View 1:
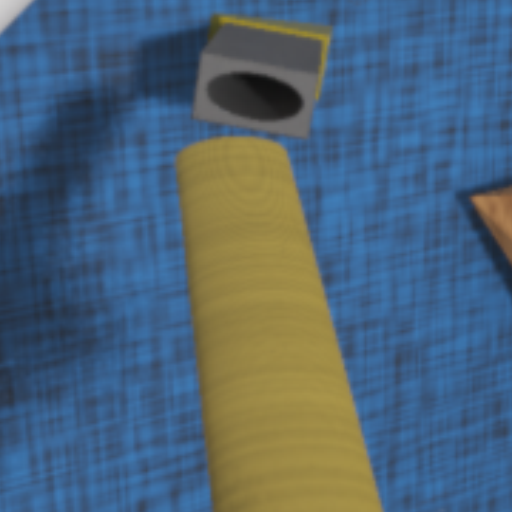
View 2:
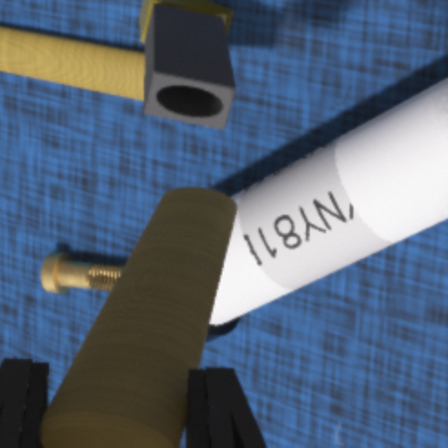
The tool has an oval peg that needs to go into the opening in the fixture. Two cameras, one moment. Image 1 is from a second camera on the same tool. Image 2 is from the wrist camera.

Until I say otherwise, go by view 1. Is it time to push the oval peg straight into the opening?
Not yet. Swing the oval peg's back end 10° left and 17° toward the top of the picture, pivoting on its tip. Turn it 10° clockwise, as seen from its back end. Then slide it straight in.
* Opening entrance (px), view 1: (254, 97)
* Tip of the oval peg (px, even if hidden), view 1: (230, 154)
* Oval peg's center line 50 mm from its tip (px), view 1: (277, 401)
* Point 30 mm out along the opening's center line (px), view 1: (240, 133)
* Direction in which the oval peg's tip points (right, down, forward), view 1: [-0.17, -0.48, 0.86]
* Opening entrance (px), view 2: (189, 101)
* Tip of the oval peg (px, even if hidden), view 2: (199, 202)
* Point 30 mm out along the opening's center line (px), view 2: (195, 169)
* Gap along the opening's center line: 42.6 mm
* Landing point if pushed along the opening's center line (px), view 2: (191, 100)
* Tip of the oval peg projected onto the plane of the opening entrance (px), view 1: (253, 98)
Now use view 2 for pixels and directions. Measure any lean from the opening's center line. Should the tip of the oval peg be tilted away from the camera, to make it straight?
No
